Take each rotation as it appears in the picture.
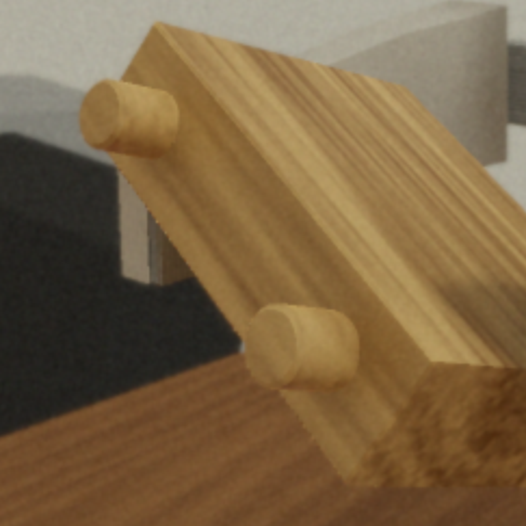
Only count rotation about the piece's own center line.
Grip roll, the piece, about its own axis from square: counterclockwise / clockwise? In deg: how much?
29 degrees clockwise

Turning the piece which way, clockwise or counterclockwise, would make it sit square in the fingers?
counterclockwise
